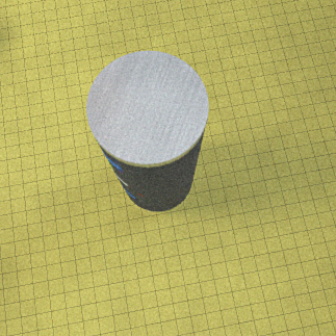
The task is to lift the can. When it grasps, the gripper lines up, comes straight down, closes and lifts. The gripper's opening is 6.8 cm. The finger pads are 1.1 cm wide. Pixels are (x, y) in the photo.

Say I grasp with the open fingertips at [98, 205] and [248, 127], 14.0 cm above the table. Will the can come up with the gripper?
No.
